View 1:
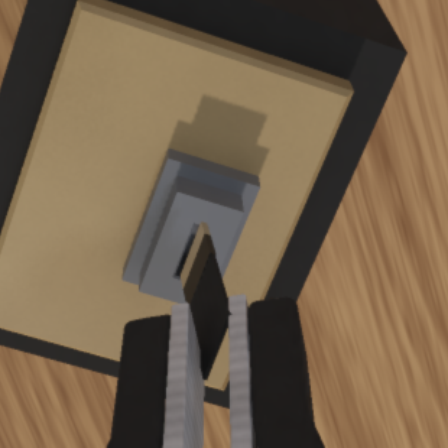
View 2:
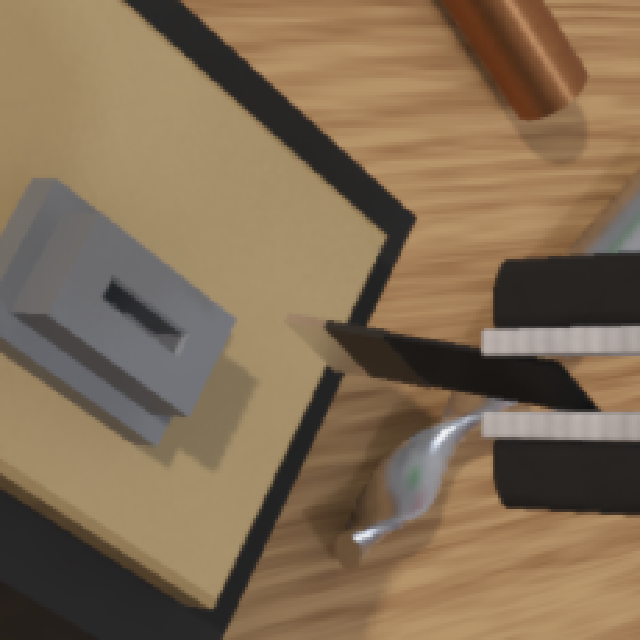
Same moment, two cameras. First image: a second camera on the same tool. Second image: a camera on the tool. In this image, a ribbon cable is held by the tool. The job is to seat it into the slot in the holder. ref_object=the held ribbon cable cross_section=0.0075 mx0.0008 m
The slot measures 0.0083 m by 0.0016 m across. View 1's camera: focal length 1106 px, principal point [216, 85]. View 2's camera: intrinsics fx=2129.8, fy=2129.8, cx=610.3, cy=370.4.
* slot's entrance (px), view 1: [190, 252]
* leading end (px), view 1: [193, 249]
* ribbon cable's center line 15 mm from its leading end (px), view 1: [206, 301]
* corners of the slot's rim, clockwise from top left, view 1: [195, 224], [206, 228], [186, 279], [174, 276]
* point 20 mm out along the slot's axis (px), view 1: [192, 337]
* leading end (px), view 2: [311, 342]
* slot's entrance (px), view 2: [145, 317]
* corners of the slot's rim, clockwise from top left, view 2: [113, 280], [185, 335], [177, 352], [104, 298]
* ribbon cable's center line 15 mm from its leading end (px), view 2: [460, 368]
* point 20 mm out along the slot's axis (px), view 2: [313, 322]
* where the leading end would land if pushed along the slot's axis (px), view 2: [215, 338]
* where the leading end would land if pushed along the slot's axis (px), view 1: [192, 204]
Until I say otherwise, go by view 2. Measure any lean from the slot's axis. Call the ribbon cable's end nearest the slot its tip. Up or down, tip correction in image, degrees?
Down 6°
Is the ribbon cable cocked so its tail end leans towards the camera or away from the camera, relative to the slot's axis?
away
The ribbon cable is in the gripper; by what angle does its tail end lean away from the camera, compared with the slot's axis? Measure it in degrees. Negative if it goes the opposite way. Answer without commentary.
+7
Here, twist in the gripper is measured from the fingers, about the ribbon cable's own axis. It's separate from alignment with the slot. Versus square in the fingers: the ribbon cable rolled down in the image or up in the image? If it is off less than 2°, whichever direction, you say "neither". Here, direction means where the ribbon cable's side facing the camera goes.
up
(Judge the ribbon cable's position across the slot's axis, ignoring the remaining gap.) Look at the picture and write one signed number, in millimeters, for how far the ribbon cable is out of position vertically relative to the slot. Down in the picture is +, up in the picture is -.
+1.5 mm
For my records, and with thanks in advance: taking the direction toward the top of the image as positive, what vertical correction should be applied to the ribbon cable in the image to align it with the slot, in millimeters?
+1.5 mm
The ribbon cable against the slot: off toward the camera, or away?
away
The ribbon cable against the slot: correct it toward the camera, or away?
toward the camera
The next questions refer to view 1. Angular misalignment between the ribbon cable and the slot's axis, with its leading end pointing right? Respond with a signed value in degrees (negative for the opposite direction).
-5
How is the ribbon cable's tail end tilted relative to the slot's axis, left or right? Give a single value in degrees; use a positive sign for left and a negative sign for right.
-5
